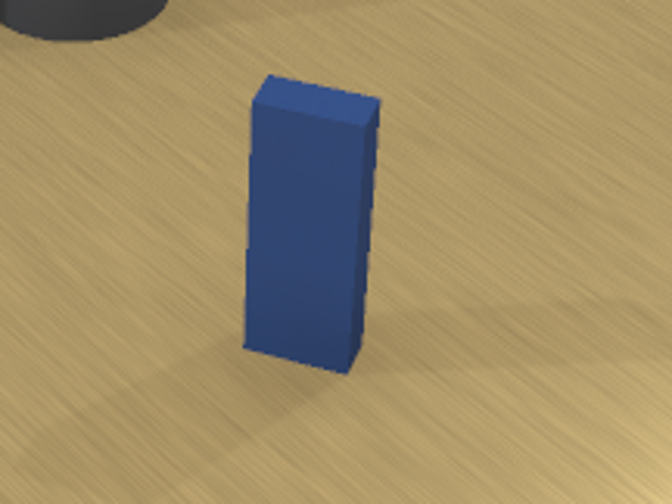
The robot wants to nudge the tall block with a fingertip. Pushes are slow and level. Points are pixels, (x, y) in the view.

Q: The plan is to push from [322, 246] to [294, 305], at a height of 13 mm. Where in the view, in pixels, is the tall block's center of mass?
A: [309, 229]

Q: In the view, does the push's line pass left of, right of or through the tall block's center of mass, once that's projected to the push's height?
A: Left of it

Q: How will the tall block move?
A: It slides, and turns counterclockwise by about 10° (seen from above).
